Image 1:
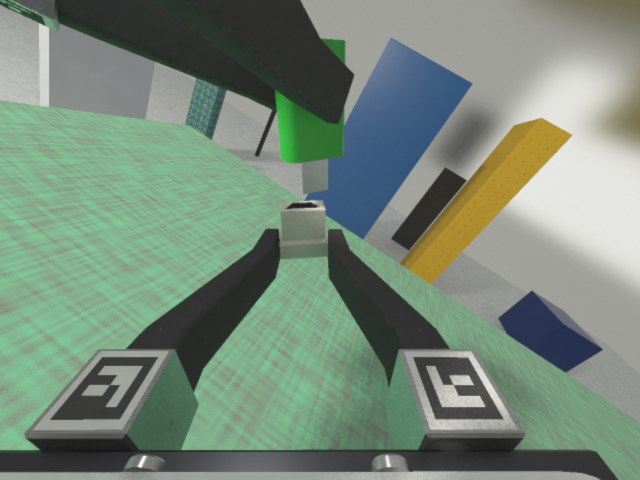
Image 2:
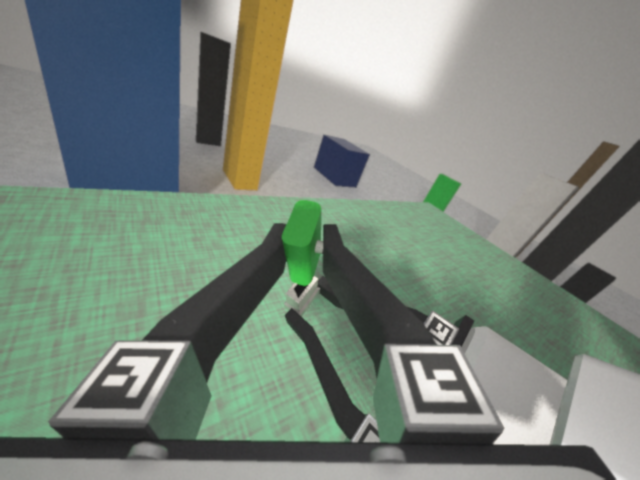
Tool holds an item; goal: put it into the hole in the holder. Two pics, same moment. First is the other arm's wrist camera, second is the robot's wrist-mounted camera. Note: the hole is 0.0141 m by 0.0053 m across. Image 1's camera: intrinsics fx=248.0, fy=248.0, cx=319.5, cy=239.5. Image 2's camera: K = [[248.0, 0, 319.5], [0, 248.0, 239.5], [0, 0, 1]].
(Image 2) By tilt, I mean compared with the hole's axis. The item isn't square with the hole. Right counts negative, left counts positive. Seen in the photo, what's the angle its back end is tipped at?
2.3°
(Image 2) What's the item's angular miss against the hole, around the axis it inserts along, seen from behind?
20.1 degrees counterclockwise
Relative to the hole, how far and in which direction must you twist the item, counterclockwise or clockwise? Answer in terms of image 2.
Twist it 20.1° clockwise.
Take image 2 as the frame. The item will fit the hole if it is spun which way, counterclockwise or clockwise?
clockwise
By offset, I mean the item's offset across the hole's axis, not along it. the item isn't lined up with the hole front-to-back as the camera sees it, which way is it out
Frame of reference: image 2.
back, away from the camera
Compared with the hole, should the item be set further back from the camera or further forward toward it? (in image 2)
Further forward
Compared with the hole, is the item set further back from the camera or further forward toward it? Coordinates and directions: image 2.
Further back
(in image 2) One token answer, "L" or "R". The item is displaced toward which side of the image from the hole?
R
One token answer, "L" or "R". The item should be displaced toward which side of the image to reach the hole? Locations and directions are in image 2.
L
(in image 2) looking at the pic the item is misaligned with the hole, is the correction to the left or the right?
to the left
